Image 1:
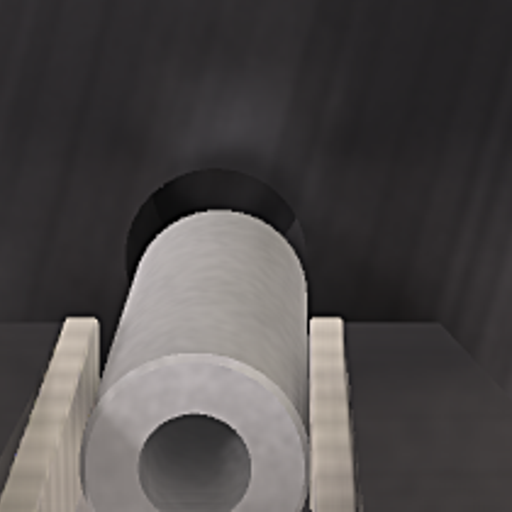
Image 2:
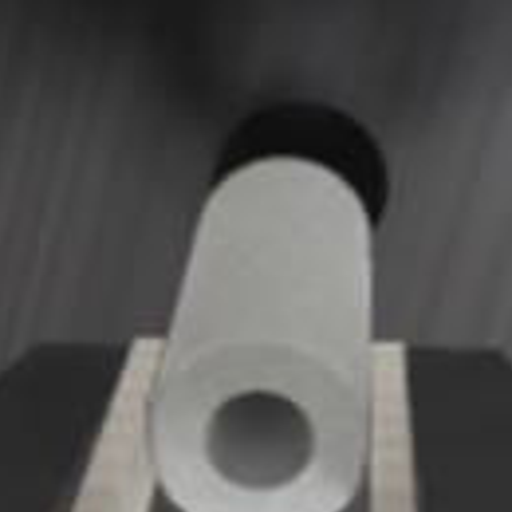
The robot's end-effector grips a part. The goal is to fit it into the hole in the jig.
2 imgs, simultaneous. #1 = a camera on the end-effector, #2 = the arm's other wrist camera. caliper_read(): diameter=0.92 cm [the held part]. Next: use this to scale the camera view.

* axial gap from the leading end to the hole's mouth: 7.2 mm
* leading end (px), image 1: (220, 295)
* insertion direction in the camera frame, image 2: [0.00, -0.22, 0.98]
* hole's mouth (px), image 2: (300, 186)
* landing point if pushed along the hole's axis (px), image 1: (226, 253)
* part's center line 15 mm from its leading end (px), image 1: (202, 414)
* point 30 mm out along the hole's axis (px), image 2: (270, 476)
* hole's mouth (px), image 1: (215, 257)
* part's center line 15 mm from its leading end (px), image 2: (267, 378)
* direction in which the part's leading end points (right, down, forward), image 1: [0.00, -0.09, 1.00]
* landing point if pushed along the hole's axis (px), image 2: (289, 189)
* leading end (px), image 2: (283, 239)
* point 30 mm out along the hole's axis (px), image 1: (173, 507)
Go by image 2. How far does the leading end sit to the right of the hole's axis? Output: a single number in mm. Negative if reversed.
-0.6
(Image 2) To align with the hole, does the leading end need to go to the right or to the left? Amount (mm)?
0.6 mm right
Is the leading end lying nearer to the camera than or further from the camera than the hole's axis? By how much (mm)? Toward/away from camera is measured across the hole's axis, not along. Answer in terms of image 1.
0.3 mm nearer
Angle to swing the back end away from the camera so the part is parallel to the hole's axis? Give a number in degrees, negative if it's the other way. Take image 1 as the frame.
0
